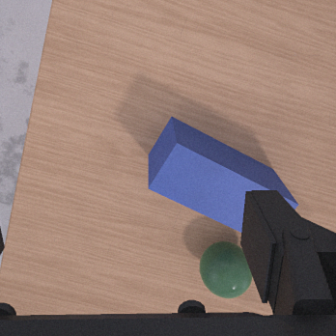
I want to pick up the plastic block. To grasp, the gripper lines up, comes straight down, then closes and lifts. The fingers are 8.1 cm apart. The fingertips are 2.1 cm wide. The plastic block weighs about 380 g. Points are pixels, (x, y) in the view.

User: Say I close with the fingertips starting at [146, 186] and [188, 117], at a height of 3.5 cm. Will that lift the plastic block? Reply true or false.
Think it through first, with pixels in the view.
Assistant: Way in: clear.
The fingers overlap it by 3.1 cm from their tips.
Width at the pads: 4.9 cm
Once gripped, the pads press on it head-on.
Weight: about 380 g
Center of mass: [217, 177], 5.9 cm horizontally from the middle of where it's gripped
The pads can hold that.
Answer: true
